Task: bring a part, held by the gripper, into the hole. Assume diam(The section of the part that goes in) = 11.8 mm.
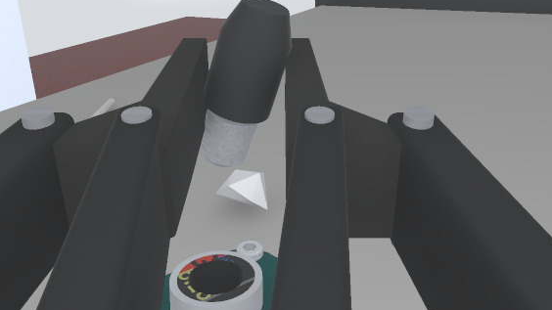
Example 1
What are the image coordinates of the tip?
(220, 156)
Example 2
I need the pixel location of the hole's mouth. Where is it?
(216, 276)
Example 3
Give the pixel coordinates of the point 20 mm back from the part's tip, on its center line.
(243, 81)
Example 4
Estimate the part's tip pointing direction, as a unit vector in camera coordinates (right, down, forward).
[-0.29, 0.89, 0.36]
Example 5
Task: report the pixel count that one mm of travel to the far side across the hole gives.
2.8
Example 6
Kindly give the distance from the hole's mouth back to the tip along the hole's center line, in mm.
22.6
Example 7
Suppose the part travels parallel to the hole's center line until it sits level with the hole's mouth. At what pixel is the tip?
(223, 244)
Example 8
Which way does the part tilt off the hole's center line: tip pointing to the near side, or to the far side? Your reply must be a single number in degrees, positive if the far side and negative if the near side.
12
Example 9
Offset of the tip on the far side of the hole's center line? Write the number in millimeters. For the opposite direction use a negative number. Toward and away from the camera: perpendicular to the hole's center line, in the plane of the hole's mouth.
12.3
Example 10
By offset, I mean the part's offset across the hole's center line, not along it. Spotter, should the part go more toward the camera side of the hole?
Yes
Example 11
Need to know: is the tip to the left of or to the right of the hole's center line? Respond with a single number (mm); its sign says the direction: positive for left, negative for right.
-1.7
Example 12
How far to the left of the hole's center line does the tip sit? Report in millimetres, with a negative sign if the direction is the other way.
-1.7
